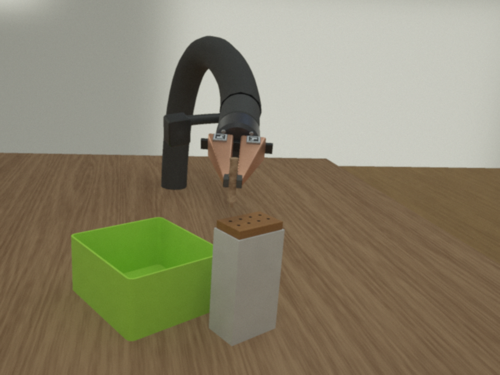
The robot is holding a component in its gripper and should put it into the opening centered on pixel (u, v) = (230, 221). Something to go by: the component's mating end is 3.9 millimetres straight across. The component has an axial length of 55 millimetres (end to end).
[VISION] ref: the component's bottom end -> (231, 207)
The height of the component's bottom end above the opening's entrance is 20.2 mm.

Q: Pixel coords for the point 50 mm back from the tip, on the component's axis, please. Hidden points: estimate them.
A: (233, 163)
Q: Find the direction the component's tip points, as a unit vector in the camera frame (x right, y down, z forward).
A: [-0.07, 0.96, 0.27]
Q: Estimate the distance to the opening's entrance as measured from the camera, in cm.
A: 56.7 cm
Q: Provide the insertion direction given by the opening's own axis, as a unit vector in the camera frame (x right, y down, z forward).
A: [-0.07, 0.96, 0.27]
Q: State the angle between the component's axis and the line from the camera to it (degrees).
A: 72°
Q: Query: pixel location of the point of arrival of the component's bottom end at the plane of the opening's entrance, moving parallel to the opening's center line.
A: (230, 224)
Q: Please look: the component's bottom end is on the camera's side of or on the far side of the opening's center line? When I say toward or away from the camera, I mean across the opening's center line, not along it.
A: Camera's side
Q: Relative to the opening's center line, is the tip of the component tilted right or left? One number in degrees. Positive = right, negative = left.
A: 0
